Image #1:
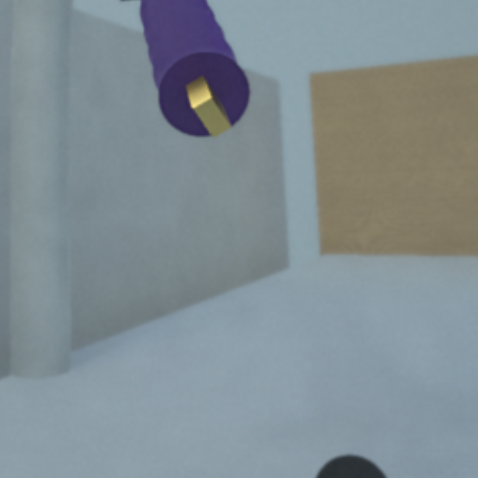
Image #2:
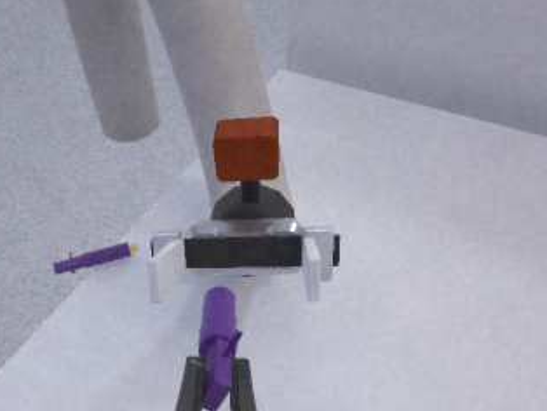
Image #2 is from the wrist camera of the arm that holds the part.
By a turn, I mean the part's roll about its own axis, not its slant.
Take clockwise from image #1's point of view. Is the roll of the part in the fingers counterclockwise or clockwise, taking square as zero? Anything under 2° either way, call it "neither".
Counterclockwise

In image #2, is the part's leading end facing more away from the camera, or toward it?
Away
